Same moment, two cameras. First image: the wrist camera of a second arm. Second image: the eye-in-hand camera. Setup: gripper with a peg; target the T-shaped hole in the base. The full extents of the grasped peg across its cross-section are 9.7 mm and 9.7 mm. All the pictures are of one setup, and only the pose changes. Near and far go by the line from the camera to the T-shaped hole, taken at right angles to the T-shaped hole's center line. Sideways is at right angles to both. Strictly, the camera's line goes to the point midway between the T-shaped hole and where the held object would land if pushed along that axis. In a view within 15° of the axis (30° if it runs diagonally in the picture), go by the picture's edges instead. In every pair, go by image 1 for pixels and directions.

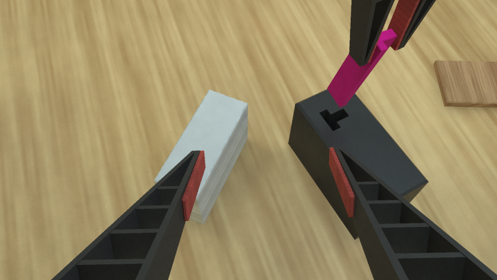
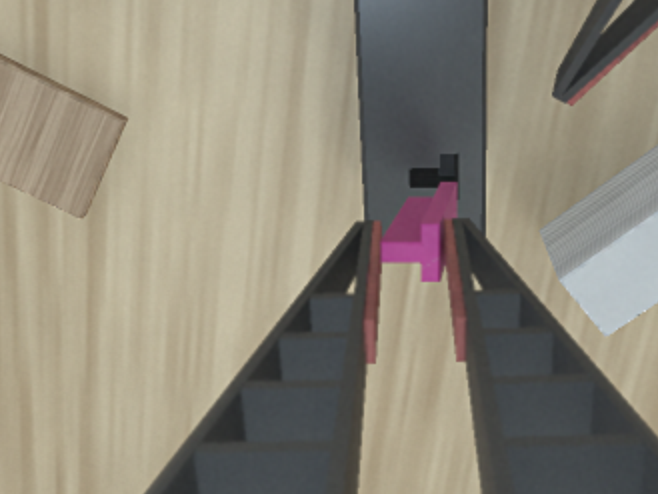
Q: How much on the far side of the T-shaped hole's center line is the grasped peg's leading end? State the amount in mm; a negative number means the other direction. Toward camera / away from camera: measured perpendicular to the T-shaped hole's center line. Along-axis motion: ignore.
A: 1
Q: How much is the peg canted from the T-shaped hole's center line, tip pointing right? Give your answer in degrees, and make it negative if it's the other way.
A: -10.9
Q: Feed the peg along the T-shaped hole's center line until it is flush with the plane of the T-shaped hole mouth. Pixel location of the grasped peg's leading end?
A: (335, 114)
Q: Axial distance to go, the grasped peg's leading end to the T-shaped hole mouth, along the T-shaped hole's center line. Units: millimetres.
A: 14 mm

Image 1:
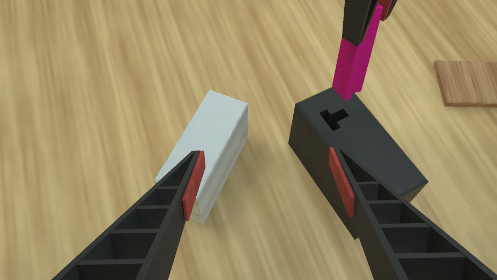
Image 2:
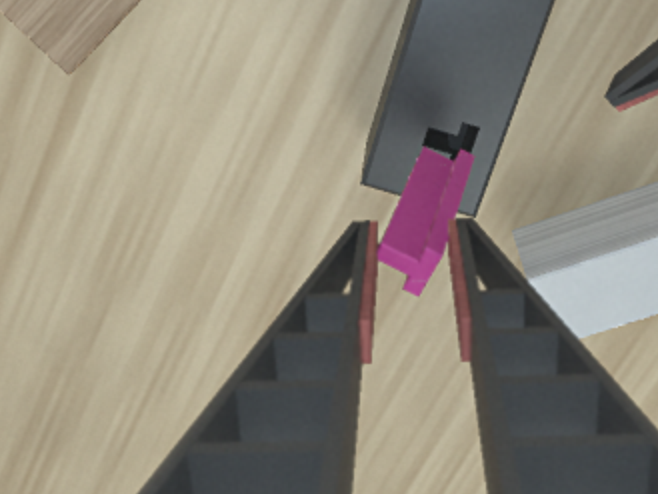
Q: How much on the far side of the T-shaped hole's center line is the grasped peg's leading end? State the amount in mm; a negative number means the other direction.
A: 2
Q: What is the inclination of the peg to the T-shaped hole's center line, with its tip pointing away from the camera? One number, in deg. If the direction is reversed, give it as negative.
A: -15.4
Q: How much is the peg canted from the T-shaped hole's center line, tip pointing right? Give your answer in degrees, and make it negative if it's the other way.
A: 4.8
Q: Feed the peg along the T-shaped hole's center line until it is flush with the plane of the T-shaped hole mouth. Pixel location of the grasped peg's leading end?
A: (340, 115)
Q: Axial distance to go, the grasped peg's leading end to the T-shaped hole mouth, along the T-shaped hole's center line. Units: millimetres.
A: 16 mm

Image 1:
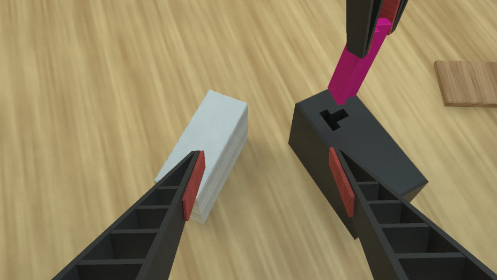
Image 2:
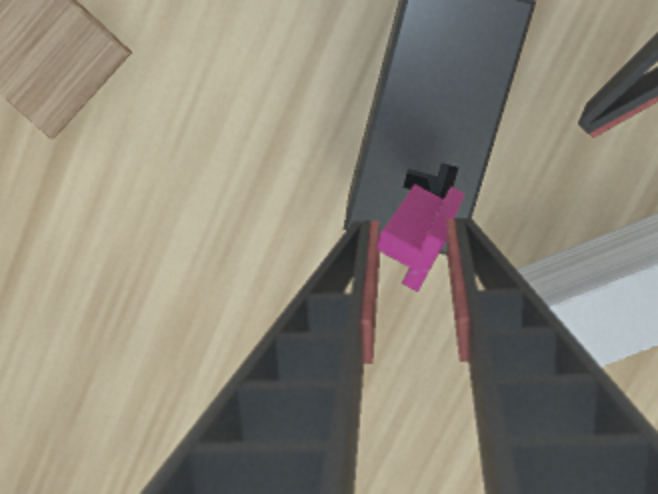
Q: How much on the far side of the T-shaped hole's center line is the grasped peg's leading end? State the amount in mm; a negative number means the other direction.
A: 0
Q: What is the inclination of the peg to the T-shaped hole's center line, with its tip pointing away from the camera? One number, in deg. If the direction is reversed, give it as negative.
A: -9.3
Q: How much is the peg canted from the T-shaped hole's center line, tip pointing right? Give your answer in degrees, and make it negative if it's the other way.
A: -5.1
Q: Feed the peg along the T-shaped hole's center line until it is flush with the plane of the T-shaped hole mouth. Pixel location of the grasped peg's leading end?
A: (335, 116)
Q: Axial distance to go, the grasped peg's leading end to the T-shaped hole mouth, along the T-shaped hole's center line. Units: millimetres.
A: 15 mm

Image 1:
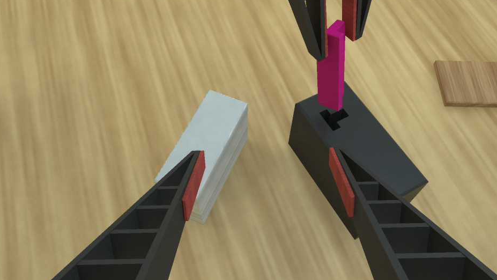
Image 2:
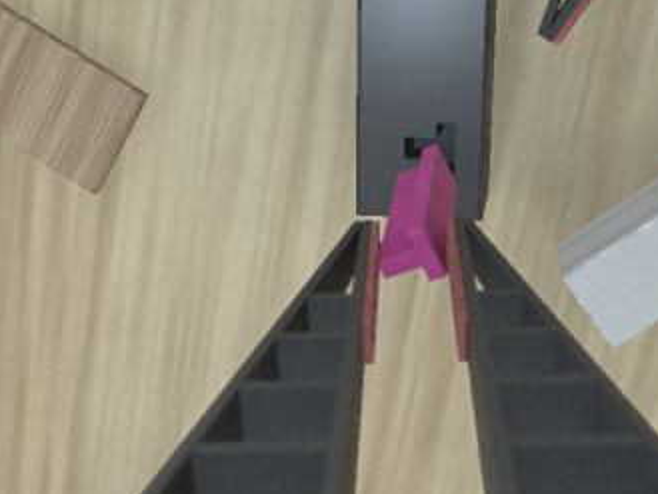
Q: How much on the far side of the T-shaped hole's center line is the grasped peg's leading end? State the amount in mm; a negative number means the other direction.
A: 3
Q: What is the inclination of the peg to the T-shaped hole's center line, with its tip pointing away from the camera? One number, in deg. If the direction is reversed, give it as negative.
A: -8.1
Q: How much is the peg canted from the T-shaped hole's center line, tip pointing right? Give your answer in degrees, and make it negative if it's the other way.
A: 12.7
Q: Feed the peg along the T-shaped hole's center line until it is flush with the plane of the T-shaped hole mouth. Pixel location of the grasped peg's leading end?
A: (331, 110)
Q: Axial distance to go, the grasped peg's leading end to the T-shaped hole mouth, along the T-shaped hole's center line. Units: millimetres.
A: 7 mm
